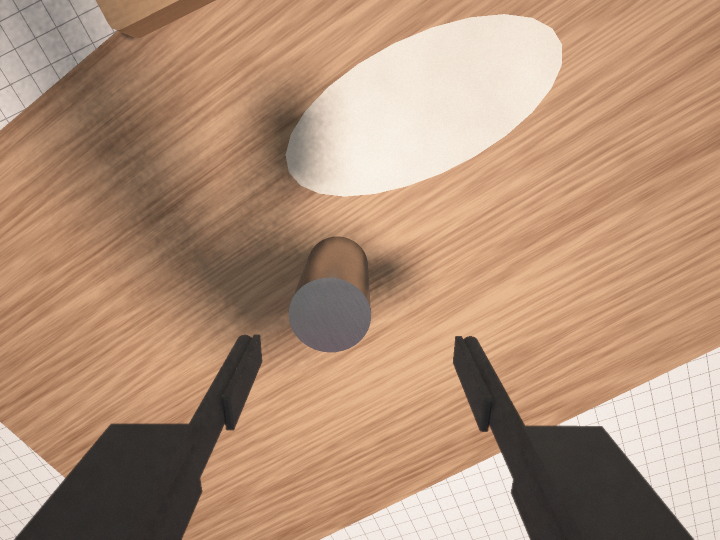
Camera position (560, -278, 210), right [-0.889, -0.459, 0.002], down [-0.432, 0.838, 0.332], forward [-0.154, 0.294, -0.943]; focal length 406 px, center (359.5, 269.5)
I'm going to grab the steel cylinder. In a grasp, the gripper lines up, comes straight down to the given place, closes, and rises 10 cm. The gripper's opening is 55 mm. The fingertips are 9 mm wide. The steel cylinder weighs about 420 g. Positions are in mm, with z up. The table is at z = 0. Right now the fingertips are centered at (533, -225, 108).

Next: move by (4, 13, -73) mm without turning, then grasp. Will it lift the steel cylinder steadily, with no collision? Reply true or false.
true
